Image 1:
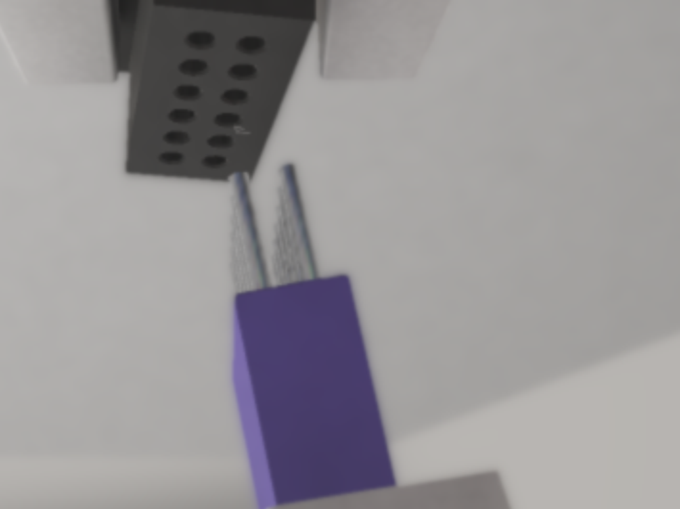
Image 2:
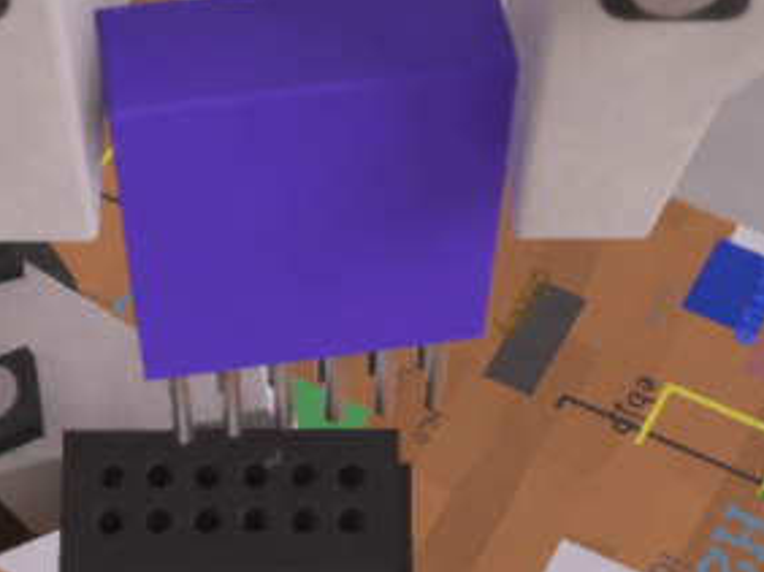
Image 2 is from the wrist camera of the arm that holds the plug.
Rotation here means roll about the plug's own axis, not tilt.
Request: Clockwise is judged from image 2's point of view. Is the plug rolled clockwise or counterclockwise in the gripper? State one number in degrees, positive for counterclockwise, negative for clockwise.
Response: 9
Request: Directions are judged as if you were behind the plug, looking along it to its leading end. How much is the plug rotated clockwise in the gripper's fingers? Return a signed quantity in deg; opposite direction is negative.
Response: -9
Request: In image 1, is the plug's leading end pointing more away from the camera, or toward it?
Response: away
